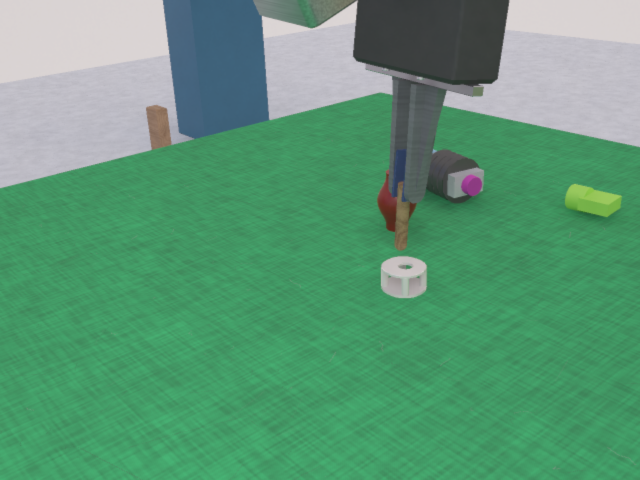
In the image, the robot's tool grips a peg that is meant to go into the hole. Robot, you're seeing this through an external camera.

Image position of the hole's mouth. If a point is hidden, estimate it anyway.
(405, 265)
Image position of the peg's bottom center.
(400, 249)
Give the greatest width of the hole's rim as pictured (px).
15 px
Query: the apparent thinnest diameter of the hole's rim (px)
6 px
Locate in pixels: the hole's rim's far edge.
(405, 262)
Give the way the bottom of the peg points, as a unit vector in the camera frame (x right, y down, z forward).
[-0.01, 0.89, 0.46]
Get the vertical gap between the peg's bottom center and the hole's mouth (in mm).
7.1 mm
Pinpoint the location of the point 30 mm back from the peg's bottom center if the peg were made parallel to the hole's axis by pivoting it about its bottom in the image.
(400, 208)
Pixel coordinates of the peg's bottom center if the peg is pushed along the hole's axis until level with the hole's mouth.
(400, 259)
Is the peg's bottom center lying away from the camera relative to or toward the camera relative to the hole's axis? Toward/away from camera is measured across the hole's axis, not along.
away
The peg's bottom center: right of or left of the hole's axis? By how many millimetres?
left, 3.5 mm
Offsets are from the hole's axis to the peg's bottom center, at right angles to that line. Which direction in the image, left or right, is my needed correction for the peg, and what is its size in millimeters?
Right, 3.5 mm
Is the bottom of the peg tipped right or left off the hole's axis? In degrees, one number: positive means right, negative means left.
-3
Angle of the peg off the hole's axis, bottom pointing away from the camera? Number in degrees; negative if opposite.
+3
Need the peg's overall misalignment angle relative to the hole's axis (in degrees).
4 degrees
